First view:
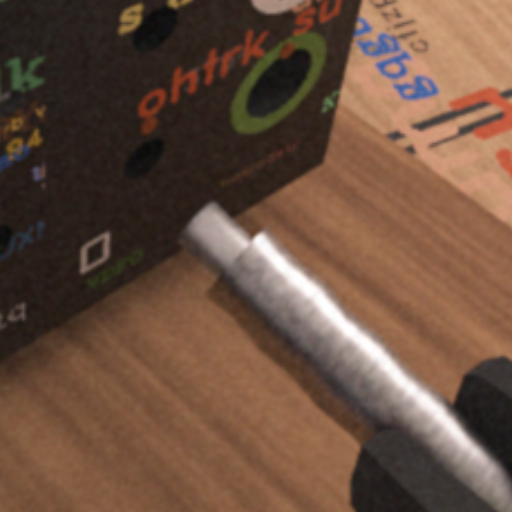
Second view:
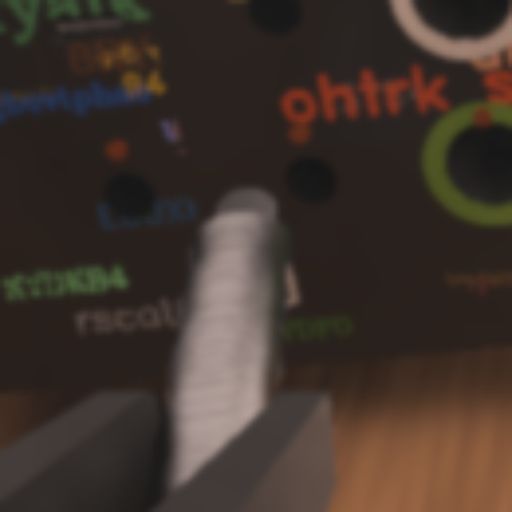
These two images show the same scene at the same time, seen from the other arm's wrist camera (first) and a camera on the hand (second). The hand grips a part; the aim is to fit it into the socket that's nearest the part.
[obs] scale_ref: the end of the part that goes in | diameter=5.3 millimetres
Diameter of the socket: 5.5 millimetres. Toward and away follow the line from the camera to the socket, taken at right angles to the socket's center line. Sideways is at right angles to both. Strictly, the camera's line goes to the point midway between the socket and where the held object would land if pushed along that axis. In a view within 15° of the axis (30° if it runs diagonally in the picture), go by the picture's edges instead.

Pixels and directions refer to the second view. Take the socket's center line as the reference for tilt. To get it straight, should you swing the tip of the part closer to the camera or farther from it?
farther
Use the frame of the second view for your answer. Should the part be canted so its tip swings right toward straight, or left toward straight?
Right
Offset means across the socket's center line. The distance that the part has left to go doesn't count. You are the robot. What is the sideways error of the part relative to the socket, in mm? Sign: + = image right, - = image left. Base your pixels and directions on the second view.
-3.3 mm
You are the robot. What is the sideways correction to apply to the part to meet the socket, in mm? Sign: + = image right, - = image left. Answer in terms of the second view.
+3.3 mm
